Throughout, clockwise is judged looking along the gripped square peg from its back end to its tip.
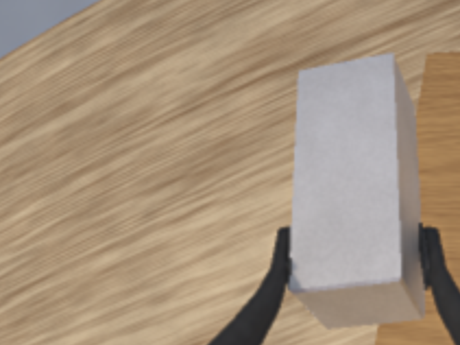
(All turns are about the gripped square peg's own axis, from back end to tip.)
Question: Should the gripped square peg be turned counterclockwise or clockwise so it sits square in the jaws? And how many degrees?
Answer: 16 degrees clockwise
